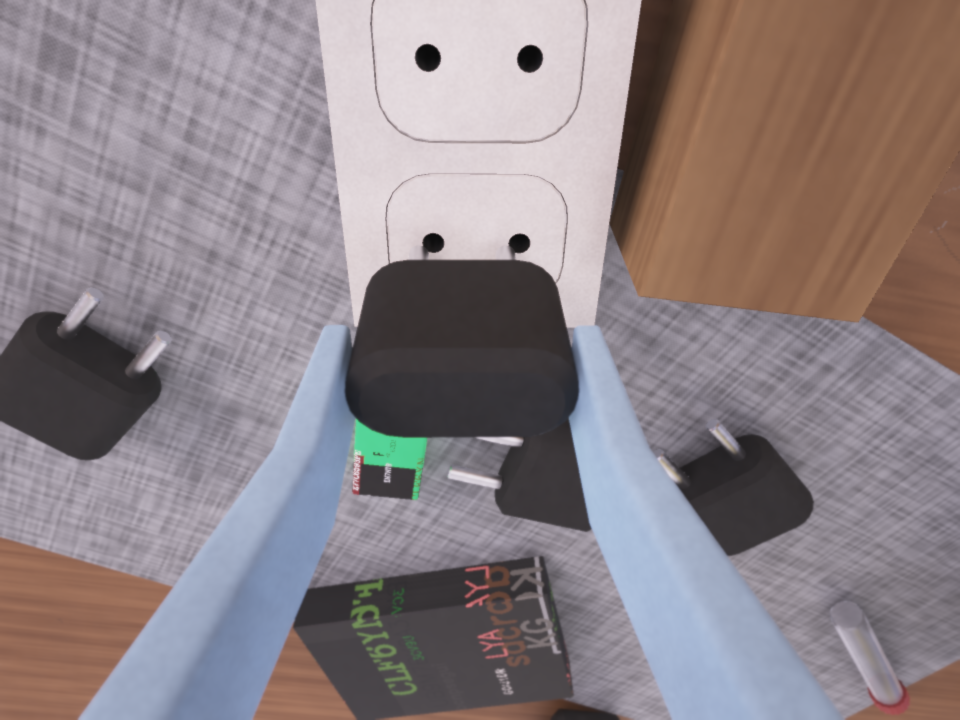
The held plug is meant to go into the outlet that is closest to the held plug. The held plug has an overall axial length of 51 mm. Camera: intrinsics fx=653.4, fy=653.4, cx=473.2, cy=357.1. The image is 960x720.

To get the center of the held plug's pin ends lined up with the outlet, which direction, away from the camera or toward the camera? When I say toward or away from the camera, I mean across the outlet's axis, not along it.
Toward
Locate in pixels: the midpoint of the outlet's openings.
[476, 243]
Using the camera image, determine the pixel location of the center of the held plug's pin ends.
[462, 253]
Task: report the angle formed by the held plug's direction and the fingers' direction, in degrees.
0.0°
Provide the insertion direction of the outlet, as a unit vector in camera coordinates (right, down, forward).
[-0.01, -0.60, 0.80]
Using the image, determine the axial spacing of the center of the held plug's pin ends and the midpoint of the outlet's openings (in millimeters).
1 mm
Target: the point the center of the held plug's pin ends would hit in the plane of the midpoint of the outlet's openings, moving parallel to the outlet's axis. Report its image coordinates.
[462, 250]
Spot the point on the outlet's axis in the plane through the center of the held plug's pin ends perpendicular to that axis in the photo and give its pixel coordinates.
[476, 246]
